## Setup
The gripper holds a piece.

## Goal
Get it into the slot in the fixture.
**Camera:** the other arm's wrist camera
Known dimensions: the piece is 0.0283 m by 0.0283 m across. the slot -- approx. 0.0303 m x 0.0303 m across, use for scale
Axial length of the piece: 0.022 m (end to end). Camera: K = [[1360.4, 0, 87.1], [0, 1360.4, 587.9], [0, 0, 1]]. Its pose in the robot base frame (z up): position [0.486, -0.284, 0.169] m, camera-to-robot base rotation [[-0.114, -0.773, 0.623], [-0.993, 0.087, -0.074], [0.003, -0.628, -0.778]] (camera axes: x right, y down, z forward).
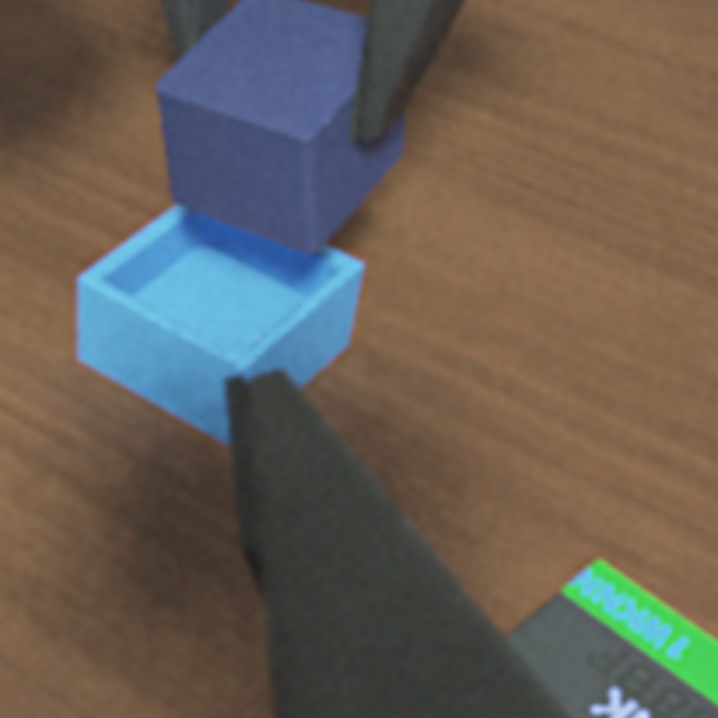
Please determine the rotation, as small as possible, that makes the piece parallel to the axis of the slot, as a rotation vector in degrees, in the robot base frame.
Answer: [10, 3, 0]
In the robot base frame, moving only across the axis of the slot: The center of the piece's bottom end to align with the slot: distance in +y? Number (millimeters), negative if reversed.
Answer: 9.2
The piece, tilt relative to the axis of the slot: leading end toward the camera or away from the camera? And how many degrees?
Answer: Away, 6°
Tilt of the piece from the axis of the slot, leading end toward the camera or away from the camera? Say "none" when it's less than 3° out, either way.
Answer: Away
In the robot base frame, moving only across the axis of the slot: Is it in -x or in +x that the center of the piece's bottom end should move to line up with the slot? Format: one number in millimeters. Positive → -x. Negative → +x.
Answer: -0.8
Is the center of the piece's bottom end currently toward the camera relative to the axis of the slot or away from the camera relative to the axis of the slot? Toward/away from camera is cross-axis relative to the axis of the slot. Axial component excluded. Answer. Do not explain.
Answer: Away
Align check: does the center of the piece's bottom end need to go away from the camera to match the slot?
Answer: No
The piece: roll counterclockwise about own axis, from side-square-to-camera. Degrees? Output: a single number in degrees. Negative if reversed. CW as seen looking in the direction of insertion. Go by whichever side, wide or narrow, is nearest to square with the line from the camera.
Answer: -35
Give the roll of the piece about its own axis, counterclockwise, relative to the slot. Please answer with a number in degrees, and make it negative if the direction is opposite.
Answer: 2
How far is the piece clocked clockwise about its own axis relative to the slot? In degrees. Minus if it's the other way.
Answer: -2
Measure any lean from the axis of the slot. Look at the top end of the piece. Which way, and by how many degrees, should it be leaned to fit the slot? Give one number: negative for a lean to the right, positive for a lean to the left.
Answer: -9°
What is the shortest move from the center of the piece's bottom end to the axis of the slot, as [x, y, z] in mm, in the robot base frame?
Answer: [0.8, 9.2, 0.0]
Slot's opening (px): [221, 270]
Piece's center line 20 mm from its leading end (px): [281, 70]
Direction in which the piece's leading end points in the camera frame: [0.16, 0.56, 0.81]
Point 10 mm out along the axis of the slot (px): [226, 222]
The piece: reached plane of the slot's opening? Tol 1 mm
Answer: No
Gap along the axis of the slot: 18.9 mm
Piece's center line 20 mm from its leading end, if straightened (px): [302, 63]
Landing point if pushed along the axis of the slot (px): [274, 269]
